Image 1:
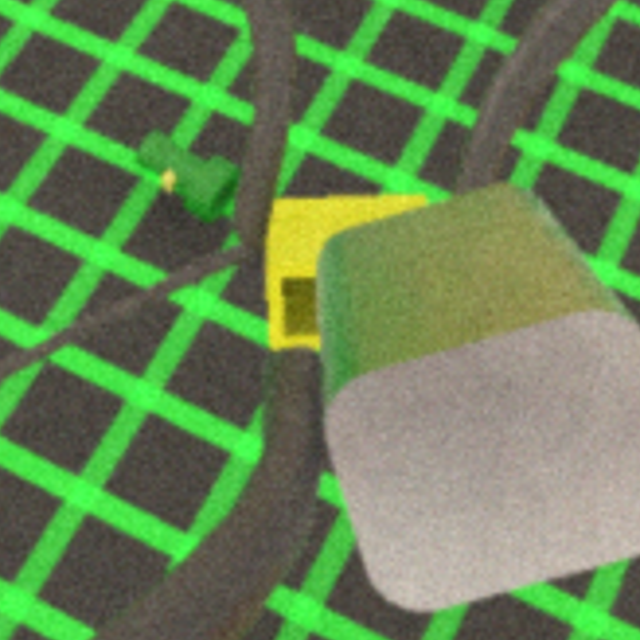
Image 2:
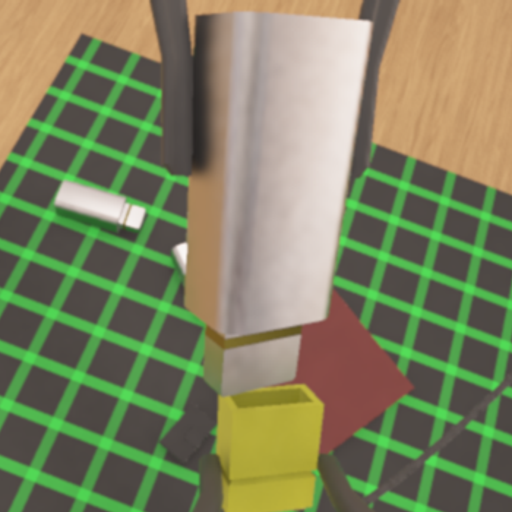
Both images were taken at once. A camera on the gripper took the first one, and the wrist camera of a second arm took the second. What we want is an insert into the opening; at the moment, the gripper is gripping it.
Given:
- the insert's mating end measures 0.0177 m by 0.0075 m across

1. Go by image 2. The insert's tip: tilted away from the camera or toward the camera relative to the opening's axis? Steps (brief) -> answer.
If it were straight, the insert would be seen about 66° from end-on
It's seen about 61° from end-on
Its rear end leans 66 - 61 = 5° toward the camera, so its tip points away from the camera
So: Away
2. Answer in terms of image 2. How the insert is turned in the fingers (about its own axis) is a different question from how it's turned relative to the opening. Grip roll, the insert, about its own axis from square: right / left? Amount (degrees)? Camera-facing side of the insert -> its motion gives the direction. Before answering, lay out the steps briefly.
Across its tip, its midline runs from (213, 389) to (282, 372)
Square in the fingers, that would run from (209, 382) to (288, 378)
So it's rolled about 18° right
So: Right, 18°
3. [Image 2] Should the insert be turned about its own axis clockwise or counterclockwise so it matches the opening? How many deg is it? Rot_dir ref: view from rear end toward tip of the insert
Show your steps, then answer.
Across its tip, its midline runs from (213, 389) to (282, 372)
Matched to the opening, that would run from (209, 383) to (287, 377)
So it's rolled about 15° counterclockwise
So: Clockwise, 15°
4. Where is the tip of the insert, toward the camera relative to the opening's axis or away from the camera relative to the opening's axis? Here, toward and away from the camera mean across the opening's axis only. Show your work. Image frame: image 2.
Image 2: tip at (249, 380), opening at (270, 397)
Image 1: tip at (431, 256), opening at (355, 305)
Let g be the gap along the axis, d the offset away from image 2's camera, and s the offset to the right in image 2
s ≈ -4.9 mm
In image 2 it looks 3.1 mm out along the axis: 0.9 g + 0.43 d + 0.01 s = 3.1
In image 1 it looks -4.7 mm out along the axis: 0.35 g + 0.85 d - 0.39 s = -4.7
Solving: g = 9.0 mm, d = -11.5 mm
So: Toward
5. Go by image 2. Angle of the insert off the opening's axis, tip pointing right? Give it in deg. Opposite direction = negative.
-2
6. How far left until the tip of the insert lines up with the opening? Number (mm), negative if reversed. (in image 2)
-4.9
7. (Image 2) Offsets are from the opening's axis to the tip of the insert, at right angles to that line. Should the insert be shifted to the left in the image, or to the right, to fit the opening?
It should be shifted to the right.
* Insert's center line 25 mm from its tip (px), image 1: (453, 315)
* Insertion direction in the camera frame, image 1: [0.03, -0.23, 0.97]
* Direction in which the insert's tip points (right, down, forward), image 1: [0.03, -0.14, 0.99]
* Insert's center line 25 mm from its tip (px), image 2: (259, 264)
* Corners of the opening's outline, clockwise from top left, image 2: (228, 393), (300, 387), (313, 401), (238, 408)
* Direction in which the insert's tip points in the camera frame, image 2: [-0.04, 0.89, 0.45]
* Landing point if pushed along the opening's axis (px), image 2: (246, 419)
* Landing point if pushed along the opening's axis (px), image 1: (425, 232)
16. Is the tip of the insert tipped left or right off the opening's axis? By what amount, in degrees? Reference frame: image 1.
Left, 1°
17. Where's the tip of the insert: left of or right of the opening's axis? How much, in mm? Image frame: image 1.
Right, 9.9 mm
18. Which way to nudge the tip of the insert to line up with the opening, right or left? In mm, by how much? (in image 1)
Left, 9.9 mm
